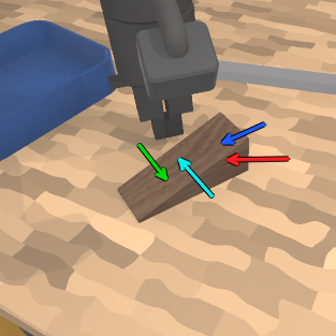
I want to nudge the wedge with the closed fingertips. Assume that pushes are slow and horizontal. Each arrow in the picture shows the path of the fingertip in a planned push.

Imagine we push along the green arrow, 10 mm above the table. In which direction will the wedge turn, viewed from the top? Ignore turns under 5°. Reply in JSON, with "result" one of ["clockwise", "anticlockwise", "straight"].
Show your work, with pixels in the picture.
The push goes from [139, 145] to [165, 178].
In the picture, it goes mostly down.
The center of mass is at [197, 163].
The push's line passes left of the center of mass.
Pushing down, left of the center of mass, turns it counterclockwise.
Answer: {"result": "anticlockwise"}
